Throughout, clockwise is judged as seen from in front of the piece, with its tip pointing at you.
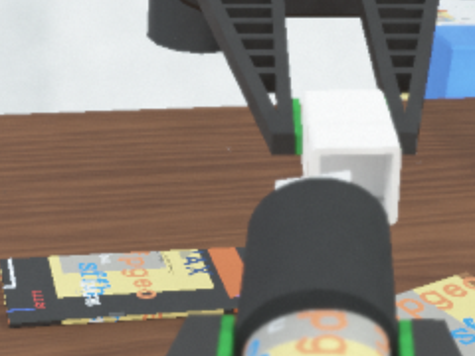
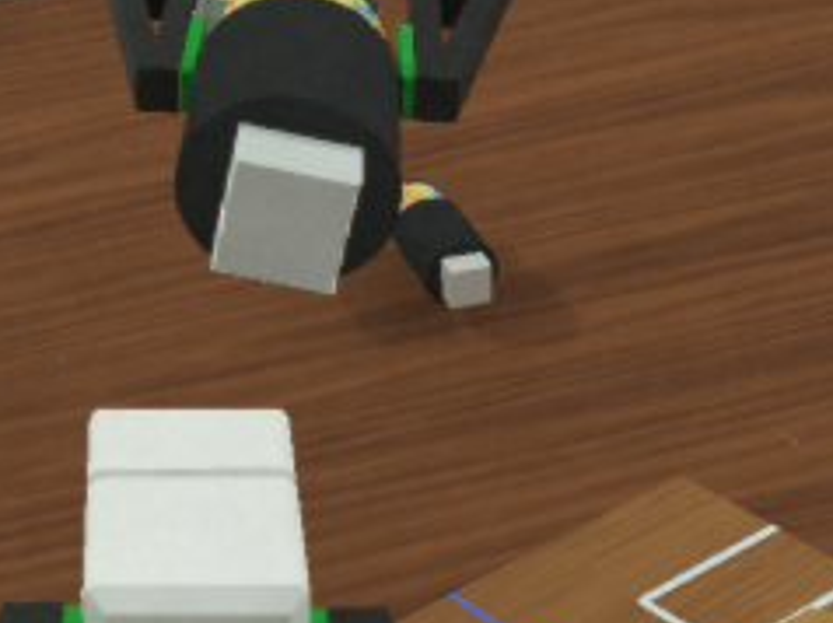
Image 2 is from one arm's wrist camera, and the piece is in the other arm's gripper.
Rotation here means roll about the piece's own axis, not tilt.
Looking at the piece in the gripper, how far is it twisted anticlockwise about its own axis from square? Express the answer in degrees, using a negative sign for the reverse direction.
-10

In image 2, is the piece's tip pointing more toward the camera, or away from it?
Toward
